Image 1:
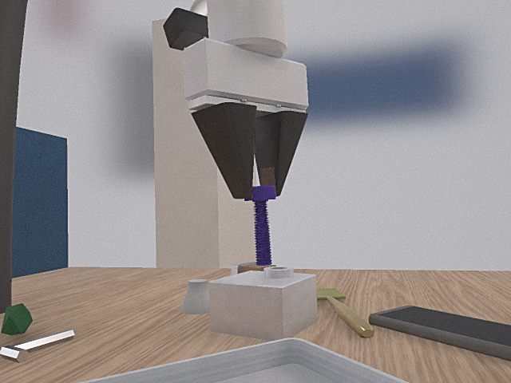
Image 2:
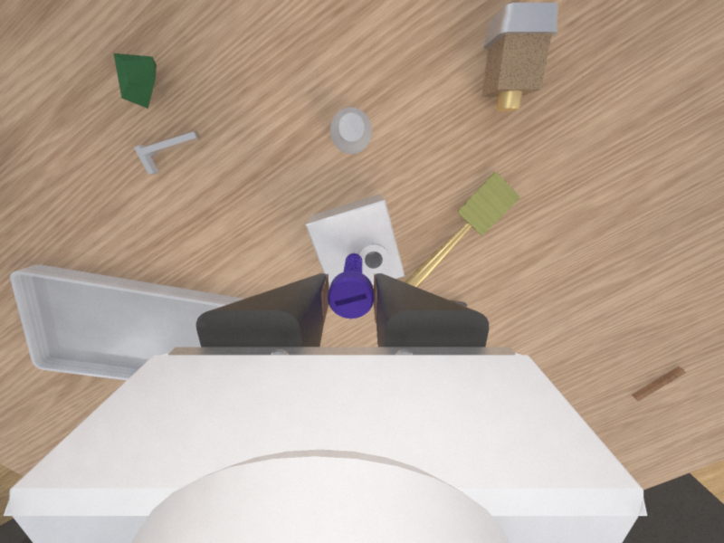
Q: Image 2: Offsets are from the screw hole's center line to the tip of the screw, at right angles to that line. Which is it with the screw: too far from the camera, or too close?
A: Too close to the camera, 3.0 mm.
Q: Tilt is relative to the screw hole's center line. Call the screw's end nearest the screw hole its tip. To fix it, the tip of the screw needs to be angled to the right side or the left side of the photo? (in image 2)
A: It needs to be angled to the left side.
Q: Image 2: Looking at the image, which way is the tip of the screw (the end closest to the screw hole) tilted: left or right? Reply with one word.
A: right
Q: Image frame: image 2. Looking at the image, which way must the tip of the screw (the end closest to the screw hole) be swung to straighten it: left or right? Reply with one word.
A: left
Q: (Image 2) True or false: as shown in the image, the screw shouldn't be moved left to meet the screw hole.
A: True
